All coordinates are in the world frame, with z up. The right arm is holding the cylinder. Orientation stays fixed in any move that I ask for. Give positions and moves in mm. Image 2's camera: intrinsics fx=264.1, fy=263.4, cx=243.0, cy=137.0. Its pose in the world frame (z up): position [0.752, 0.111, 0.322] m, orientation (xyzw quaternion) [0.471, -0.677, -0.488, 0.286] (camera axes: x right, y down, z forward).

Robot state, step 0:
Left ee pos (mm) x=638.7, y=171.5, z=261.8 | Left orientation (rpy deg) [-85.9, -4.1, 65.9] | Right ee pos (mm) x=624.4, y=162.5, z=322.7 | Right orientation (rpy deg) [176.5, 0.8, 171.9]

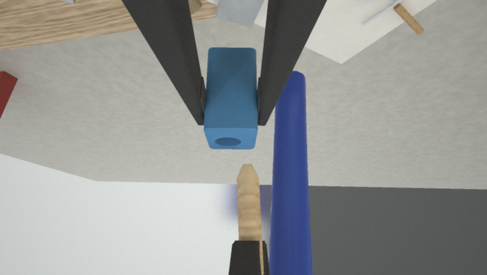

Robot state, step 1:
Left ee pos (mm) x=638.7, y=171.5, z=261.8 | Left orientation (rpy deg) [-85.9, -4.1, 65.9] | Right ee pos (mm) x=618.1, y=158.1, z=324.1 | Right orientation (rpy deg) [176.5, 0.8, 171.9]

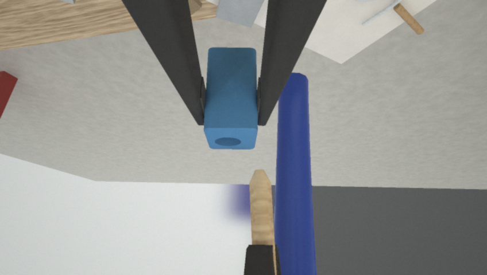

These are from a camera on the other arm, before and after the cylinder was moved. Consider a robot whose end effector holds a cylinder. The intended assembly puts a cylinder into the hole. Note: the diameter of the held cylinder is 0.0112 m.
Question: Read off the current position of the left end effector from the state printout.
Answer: x=638.7, y=171.5, z=261.8
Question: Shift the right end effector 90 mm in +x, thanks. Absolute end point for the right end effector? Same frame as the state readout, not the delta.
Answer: x=708.1, y=158.1, z=324.1
